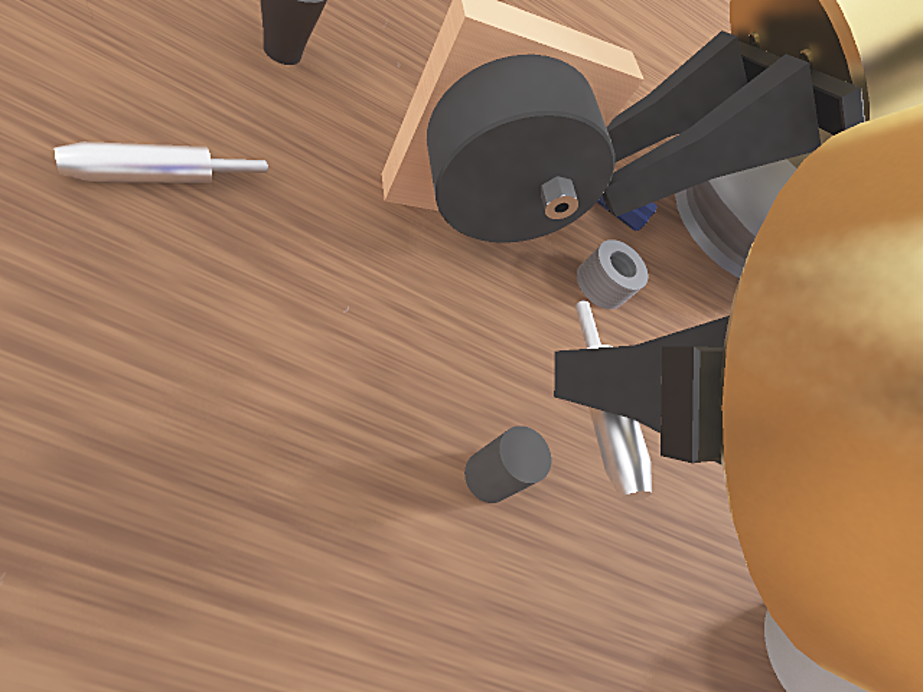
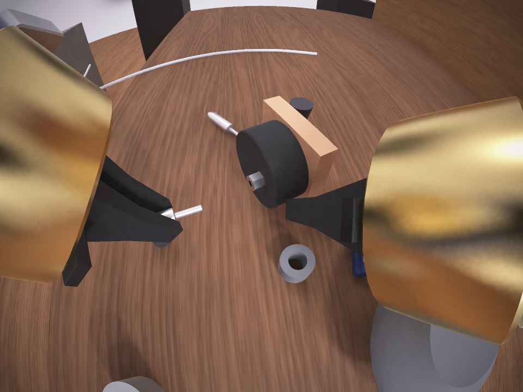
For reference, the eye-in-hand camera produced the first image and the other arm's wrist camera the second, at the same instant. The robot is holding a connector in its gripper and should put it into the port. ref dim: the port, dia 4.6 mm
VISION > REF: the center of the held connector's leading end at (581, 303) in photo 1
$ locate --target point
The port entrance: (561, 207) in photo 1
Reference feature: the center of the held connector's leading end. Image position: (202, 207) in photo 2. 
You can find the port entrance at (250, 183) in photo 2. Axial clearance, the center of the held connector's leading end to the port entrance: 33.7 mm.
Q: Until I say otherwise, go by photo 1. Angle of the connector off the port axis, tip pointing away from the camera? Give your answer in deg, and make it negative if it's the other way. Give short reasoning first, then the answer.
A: If it were straight, the connector would be seen about 62° from end-on
It's seen about 55° from end-on
Its tail end leans 62 - 55 = 7° nearer to the camera, so its tip points further from the camera
Answer: +7
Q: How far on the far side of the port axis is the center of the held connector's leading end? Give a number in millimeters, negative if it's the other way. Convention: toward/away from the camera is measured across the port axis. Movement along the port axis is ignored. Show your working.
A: Photo 1: tip at (581, 303), port at (561, 207)
Photo 2: tip at (202, 207), port at (250, 183)
Let g be the gap along the axis, d the offset away from photo 1's camera, and s the offset to the right in photo 1
s ≈ -2.1 mm
In photo 1 it looks 27.8 mm out along the axis: 0.79 g + 0.61 d = 27.8
In photo 2 it looks 1.4 mm across the axis (down is positive): 0.97 d + 0.22 s = 1.4
Solving: g = 33.7 mm, d = 1.9 mm
Answer: +1.9
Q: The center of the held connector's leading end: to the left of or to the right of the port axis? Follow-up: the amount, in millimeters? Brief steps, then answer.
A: Tip at (581, 303), port at (561, 207)
Gap along the axis ≈ 33.7 mm
Pushed straight in, it lands at (556, 213)
Its miss has a component of 6.8 px to the left
Scale that way ≈ 3.26 px/mm
Offset = 6.8 / 3.26 = 2.1 mm
Answer: 2.1 mm left
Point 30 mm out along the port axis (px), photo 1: (584, 287)
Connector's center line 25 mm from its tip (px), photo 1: (602, 377)
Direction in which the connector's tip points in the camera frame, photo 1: [-0.10, -0.83, 0.55]
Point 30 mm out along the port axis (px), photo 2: (206, 202)
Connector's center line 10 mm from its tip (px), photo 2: (186, 212)
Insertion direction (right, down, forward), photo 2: [0.87, -0.40, 0.29]
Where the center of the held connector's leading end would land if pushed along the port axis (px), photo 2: (250, 185)
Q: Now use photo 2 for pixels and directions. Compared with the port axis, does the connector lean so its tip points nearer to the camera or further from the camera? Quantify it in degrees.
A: 2 deg further
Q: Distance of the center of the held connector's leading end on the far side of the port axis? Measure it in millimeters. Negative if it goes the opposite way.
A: +2.5
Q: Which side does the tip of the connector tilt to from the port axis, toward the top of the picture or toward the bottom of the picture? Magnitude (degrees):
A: 7 deg down
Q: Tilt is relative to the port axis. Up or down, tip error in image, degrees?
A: Down 7°
